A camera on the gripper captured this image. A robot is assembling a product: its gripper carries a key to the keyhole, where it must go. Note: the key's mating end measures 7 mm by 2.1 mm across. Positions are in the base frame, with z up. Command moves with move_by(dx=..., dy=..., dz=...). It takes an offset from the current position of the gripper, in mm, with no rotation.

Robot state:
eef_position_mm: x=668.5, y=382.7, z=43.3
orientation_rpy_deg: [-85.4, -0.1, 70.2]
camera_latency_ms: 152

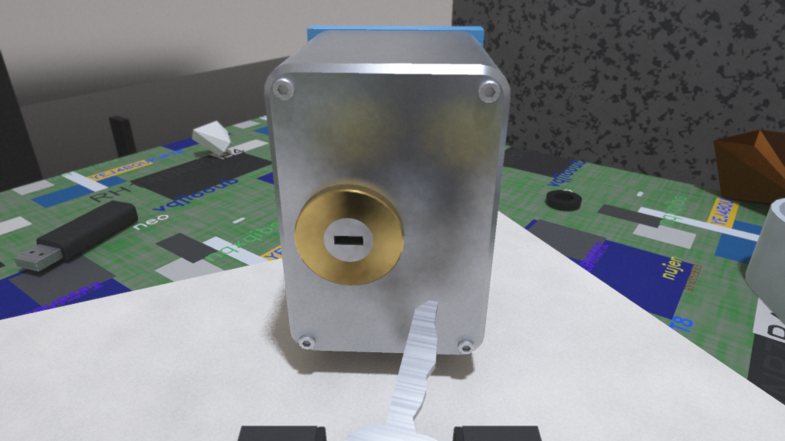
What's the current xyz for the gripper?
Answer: x=668.5, y=382.7, z=43.3
